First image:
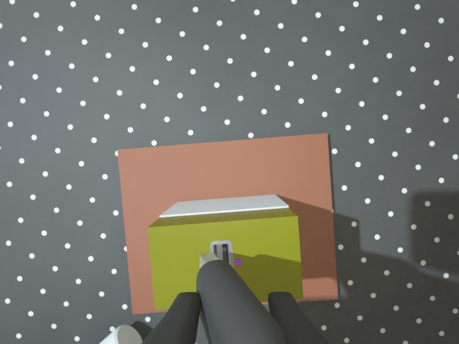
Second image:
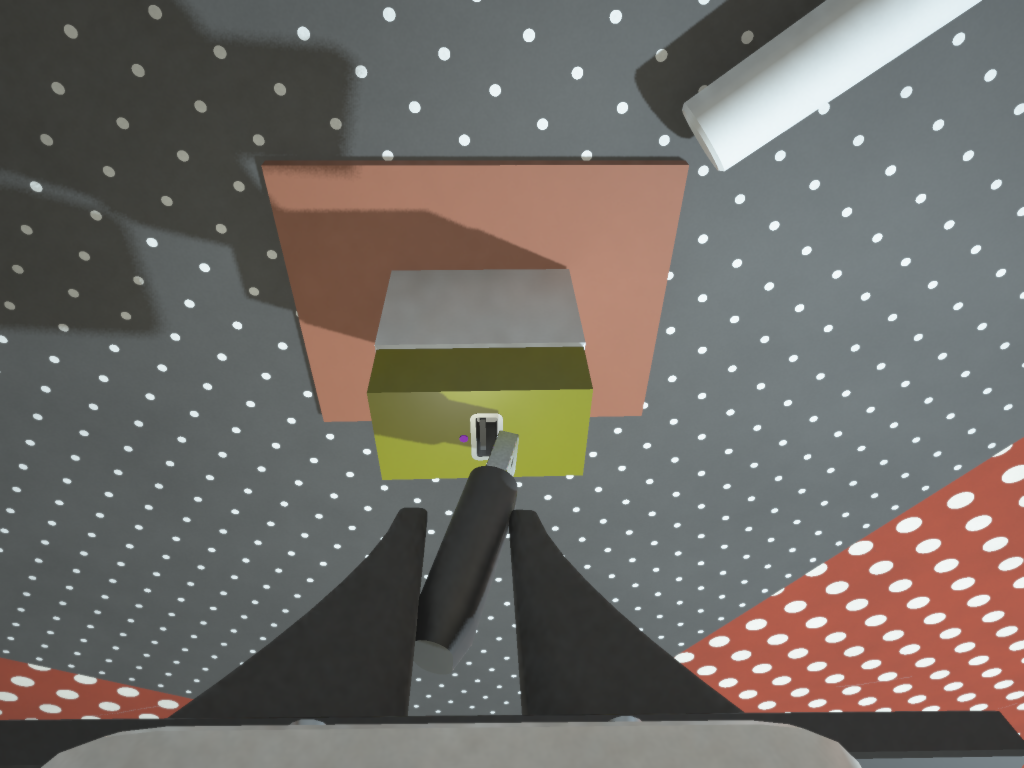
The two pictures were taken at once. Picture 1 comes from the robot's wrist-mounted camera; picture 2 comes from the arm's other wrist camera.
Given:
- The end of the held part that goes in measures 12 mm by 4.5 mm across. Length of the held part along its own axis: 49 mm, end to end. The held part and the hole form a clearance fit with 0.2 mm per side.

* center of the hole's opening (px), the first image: (222, 263)
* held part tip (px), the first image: (206, 272)
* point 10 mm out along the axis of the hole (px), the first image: (221, 275)
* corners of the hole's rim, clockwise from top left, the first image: (213, 244), (228, 243), (231, 281), (216, 282)
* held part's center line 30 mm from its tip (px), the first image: (234, 325)
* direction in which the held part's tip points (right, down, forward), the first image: [-0.28, -0.01, 0.96]
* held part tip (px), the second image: (507, 450)
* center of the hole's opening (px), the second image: (486, 437)
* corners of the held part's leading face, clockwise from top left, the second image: (499, 429), (519, 433), (515, 471), (496, 466)
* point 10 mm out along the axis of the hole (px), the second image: (487, 469)
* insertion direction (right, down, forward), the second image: [-0.05, -0.63, 0.78]
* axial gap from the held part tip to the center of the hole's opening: 5 mm
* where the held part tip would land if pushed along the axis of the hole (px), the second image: (506, 435)
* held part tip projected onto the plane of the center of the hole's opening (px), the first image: (208, 265)
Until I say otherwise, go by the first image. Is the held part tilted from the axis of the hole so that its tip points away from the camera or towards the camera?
away
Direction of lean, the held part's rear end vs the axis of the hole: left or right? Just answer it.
right
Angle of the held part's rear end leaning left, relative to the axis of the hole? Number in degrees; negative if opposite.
-16
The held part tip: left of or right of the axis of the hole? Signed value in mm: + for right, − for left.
-4
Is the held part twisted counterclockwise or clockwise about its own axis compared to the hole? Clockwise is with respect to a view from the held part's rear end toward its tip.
clockwise
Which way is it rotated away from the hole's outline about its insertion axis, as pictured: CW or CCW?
CW
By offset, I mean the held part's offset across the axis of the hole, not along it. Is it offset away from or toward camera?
Away
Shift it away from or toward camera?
Toward
